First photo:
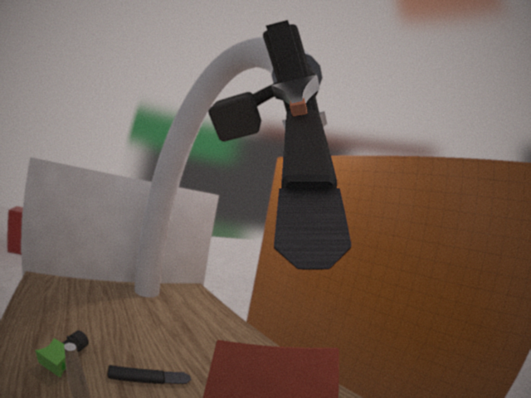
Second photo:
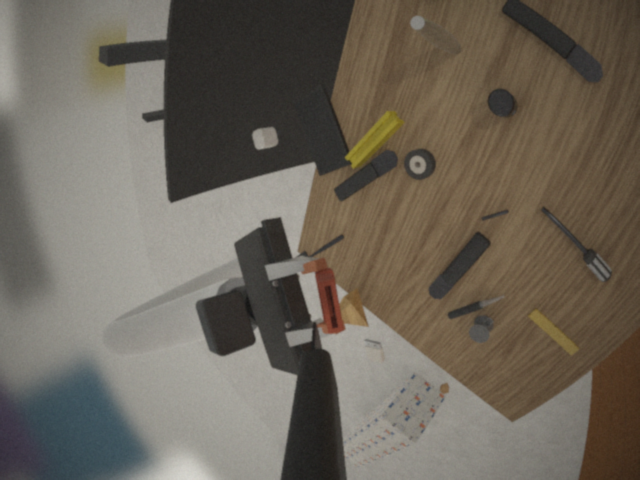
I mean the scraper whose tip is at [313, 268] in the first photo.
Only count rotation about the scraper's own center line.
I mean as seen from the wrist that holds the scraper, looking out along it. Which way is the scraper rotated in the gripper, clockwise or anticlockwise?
anticlockwise
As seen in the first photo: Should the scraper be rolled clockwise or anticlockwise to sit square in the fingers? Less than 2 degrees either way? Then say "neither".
anticlockwise
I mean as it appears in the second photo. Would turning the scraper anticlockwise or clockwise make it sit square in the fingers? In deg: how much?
clockwise, 12 degrees
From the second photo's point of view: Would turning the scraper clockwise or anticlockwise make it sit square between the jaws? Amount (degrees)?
clockwise, 12 degrees
